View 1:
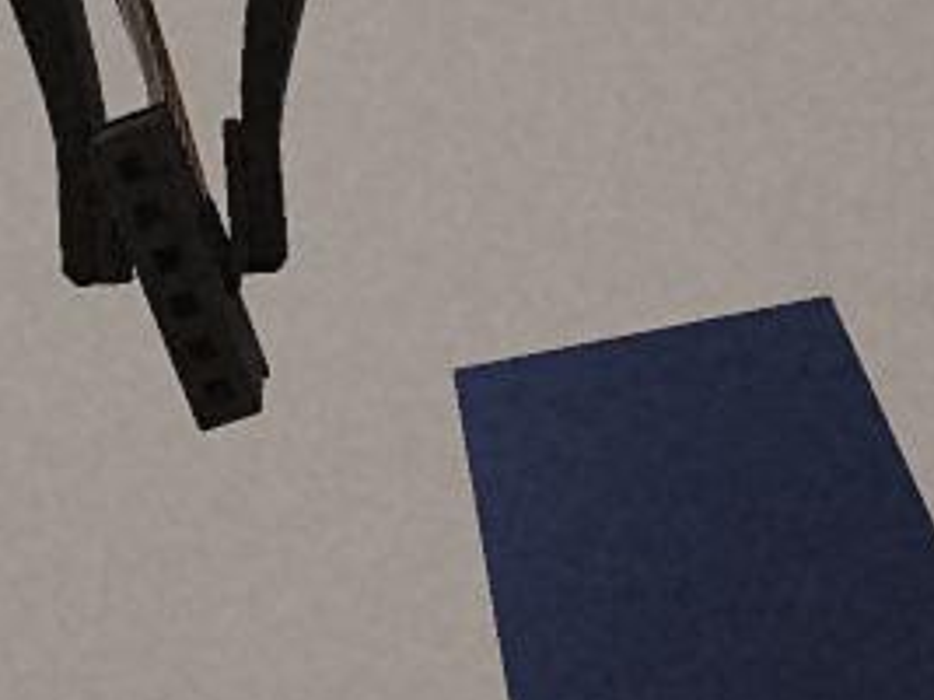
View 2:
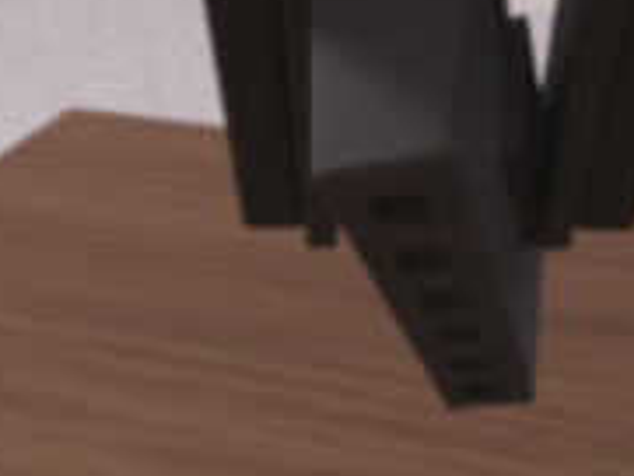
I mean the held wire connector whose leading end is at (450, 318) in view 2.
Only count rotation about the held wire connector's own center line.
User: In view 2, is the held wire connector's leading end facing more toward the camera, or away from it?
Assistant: Toward
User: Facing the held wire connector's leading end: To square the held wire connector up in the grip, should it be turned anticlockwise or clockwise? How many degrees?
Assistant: Clockwise, 15°
